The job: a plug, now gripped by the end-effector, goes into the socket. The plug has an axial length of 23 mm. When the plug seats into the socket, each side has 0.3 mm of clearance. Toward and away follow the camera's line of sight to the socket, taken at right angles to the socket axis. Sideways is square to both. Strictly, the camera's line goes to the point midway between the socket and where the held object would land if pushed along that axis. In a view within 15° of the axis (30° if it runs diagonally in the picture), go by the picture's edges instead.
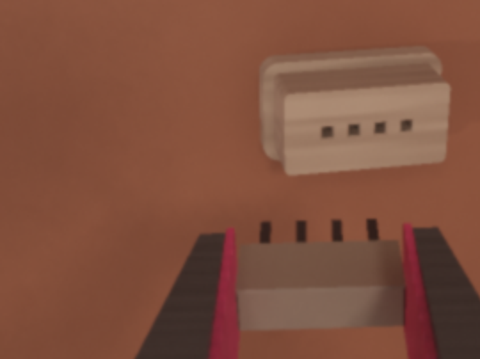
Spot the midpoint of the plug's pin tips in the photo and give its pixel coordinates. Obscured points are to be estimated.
(318, 224)
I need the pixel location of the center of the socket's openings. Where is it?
(367, 129)
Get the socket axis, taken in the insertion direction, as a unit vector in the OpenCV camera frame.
[-0.22, -0.45, 0.86]
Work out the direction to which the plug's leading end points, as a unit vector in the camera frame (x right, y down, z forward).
[-0.02, -0.47, 0.88]
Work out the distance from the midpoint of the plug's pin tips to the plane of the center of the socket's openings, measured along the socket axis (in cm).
4.4
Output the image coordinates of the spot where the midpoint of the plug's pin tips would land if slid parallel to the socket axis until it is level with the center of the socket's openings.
(267, 113)
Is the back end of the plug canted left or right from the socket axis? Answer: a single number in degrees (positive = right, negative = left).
-10
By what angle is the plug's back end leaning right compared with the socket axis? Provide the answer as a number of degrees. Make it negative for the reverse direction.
-10
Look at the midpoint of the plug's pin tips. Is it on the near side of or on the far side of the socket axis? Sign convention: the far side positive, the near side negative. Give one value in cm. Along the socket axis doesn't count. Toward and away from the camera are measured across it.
-1.3
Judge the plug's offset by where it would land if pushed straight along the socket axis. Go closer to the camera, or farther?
Farther.
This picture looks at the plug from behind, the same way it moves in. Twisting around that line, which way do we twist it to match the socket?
Clockwise.
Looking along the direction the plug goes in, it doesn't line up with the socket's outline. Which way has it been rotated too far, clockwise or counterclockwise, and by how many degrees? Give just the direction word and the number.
counterclockwise 2
